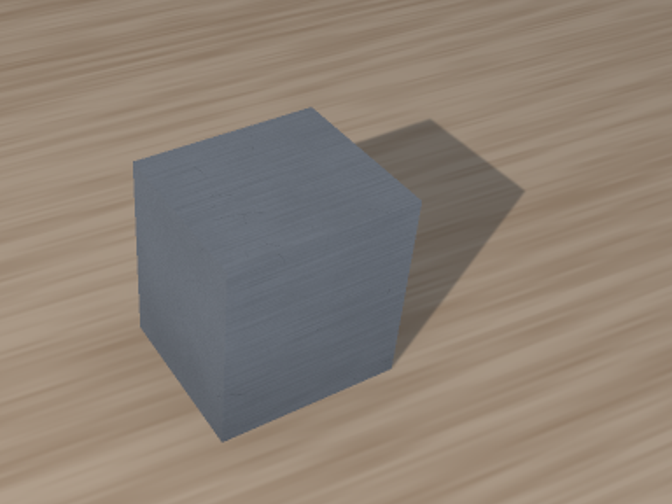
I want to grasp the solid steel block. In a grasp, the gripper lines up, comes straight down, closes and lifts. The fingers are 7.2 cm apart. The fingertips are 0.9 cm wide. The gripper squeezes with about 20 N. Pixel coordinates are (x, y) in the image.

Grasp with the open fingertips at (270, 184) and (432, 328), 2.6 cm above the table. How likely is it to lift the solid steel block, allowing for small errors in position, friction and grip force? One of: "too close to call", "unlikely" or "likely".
too close to call
